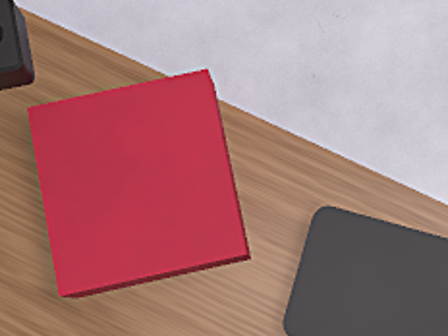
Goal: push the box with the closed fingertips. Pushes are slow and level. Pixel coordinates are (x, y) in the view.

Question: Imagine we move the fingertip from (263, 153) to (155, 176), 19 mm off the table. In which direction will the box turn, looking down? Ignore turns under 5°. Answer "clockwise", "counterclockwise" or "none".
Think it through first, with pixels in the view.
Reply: In the view, it goes mostly left.
The center of mass is at (141, 184).
The push's line passes through the center of mass.
Pushing left, through the center of mass, slides it with almost no turn.
Answer: none
